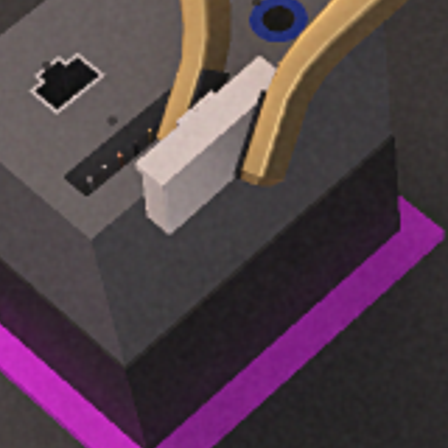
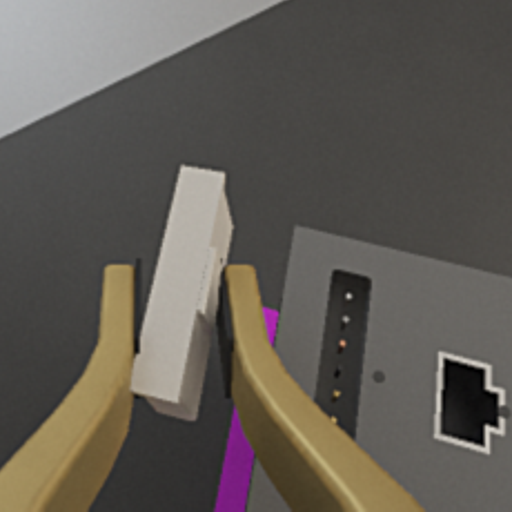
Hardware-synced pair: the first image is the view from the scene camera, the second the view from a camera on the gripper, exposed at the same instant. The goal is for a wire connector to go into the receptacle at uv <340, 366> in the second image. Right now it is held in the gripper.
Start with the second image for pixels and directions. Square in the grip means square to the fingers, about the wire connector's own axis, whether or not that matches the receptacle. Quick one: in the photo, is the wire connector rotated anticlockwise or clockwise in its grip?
It's rotated clockwise in its grip.

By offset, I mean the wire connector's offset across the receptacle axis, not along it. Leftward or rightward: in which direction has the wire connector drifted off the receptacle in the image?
Leftward

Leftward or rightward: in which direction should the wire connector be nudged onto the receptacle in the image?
Rightward

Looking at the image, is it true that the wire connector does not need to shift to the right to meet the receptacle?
No

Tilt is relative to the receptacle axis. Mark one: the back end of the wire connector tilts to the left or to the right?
left

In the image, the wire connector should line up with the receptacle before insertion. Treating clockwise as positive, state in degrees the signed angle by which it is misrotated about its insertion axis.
-1.5°

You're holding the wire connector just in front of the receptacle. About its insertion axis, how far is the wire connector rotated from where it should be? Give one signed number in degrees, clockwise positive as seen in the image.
-1.5°

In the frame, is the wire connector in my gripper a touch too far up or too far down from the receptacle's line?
up
